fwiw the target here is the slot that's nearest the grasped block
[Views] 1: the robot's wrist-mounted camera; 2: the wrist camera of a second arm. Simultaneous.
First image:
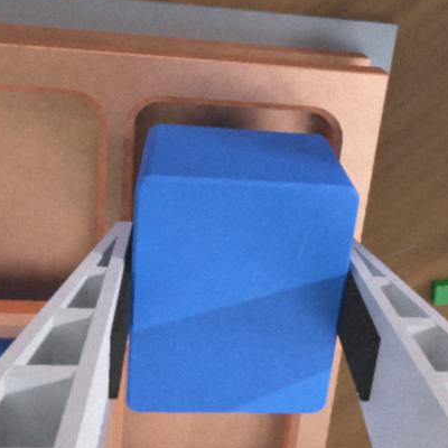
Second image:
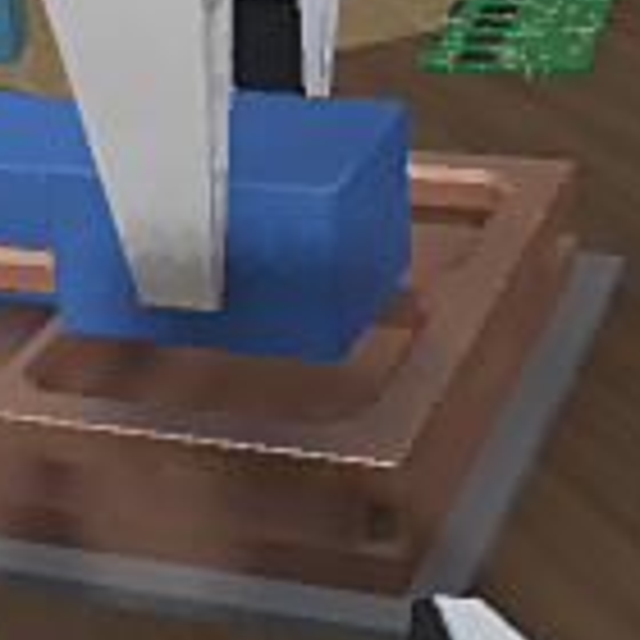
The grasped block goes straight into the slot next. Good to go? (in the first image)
Yes. It's lined up and straight, so push it straight in.
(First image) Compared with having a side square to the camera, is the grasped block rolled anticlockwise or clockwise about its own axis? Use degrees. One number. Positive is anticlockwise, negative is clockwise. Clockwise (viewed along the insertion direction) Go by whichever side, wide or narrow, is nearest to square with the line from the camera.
-11
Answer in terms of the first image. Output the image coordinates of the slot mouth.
(227, 222)
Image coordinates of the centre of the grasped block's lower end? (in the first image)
(230, 231)
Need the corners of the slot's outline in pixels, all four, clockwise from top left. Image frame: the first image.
(133, 102), (338, 116), (307, 325), (124, 320)
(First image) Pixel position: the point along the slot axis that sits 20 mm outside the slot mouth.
(232, 265)
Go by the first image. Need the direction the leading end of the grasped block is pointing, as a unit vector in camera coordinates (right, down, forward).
[-0.10, -0.32, 0.94]
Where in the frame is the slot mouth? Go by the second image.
(233, 336)
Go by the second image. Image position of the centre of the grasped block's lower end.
(239, 296)
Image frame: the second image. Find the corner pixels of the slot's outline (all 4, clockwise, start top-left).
(135, 265), (434, 293), (350, 422), (21, 382)
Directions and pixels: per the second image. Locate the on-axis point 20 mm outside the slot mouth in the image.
(224, 231)
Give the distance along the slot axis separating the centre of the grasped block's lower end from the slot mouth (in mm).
8.0 mm
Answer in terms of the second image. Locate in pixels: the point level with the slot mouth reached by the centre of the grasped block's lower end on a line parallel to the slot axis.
(242, 338)
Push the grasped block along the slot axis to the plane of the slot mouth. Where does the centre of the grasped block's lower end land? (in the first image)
(228, 215)
